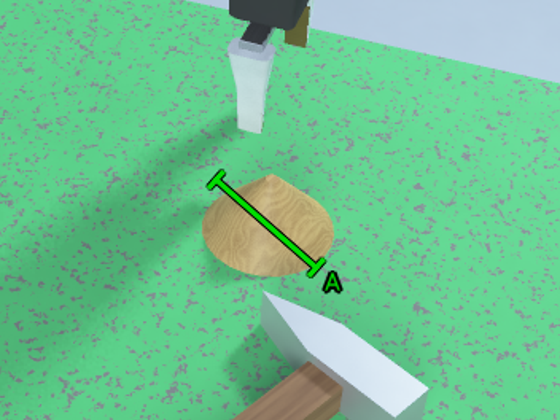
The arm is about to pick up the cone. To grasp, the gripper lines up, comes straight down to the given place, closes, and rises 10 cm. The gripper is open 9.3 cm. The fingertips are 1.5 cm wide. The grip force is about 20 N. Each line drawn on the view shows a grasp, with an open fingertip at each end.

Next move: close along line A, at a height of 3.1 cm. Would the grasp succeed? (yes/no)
no
